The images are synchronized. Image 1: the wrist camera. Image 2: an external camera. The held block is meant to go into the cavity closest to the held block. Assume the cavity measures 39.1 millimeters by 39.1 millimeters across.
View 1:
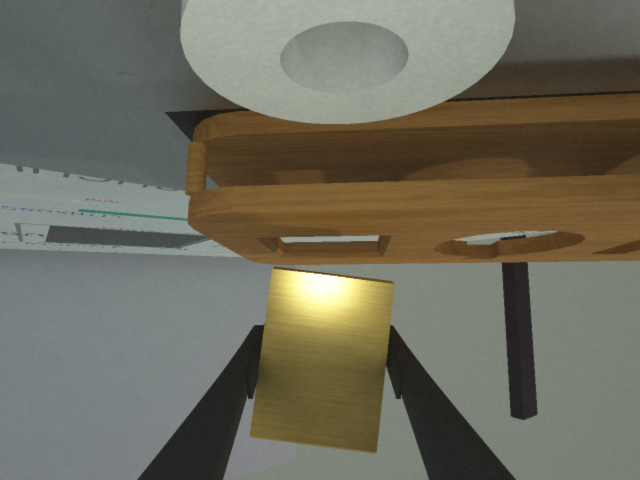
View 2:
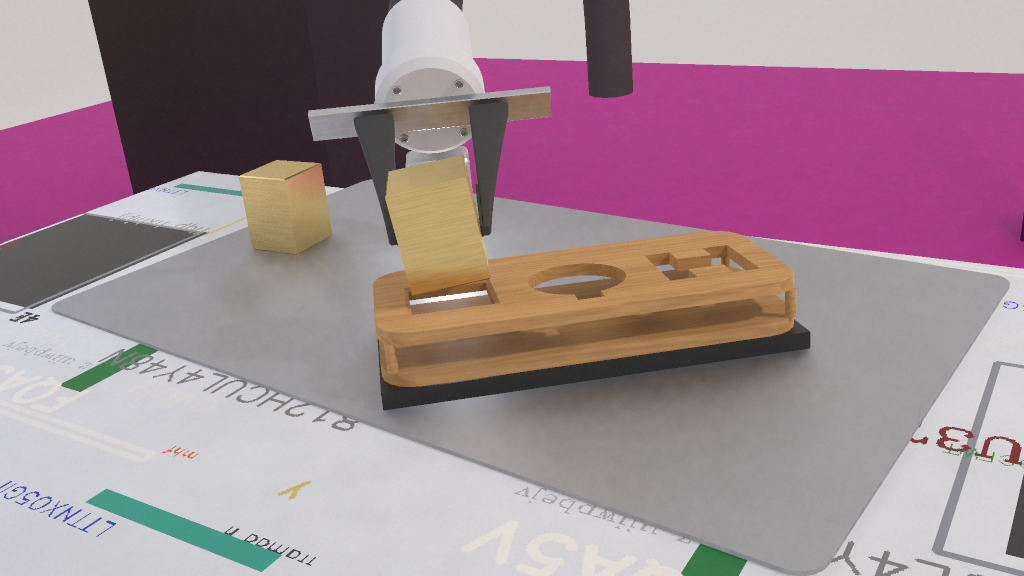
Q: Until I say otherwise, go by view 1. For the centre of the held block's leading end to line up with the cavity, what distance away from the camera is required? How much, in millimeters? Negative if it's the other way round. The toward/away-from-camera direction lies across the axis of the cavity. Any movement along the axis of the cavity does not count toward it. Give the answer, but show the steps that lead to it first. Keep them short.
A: View 1: leading end at (332, 274), cavity at (327, 248)
View 2: leading end at (450, 272), cavity at (449, 295)
Let g be the gap along the axis, d the offset away from view 1's camera, and s the offset to the right in view 1
s ≈ 1.6 mm
In view 1 it looks 9.0 mm out along the axis: 0.98 g + 0.17 d = 9.0
In view 2 it looks 10.9 mm out along the axis: 0.95 g - 0.31 d = 10.9
Solving: g = 10.0 mm, d = -4.6 mm
Answer: 4.6
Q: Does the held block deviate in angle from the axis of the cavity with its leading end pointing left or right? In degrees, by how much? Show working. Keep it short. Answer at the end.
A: Leading end at (332, 274)
50 mm back along its center line: (314, 421)
If it were straight, that would be at (333, 427)
The difference has a component of 19.1 px left
At about 3.01 px/mm, that's 19.1 / 3.01 = 6.3 mm
Its rear end leans asin(6.3 / 50) = 7° that way, so its leading end points right
Answer: right, 7 degrees
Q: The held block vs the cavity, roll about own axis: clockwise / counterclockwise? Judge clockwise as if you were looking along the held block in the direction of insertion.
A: clockwise
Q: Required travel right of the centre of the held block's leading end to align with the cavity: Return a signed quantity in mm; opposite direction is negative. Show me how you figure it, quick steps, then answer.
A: Leading end at (332, 274), cavity at (327, 248)
Gap along the axis ≈ 9.9 mm
Pushed straight in, it lands at (331, 246)
Its miss has a component of 4.5 px right
Scale that way ≈ 2.78 px/mm
Offset = 4.5 / 2.78 = 1.6 mm
Answer: -1.6
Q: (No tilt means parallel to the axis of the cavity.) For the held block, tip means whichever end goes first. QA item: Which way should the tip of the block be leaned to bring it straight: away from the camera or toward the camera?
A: The tip should be leaned 6° away from the camera.
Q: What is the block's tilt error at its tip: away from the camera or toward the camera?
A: The tip is off by 6° toward the camera.
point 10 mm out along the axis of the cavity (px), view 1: (327, 275)
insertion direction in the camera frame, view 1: [0.00, -0.98, 0.20]
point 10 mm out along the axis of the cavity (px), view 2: (447, 275)
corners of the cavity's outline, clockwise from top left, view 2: (407, 288), (484, 278), (495, 302), (411, 313)
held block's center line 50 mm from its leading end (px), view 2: (425, 175)
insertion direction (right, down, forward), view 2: [0.09, 0.95, 0.31]
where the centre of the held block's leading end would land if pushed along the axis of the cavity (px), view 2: (452, 291)
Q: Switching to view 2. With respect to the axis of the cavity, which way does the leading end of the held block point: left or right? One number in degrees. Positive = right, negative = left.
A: 7
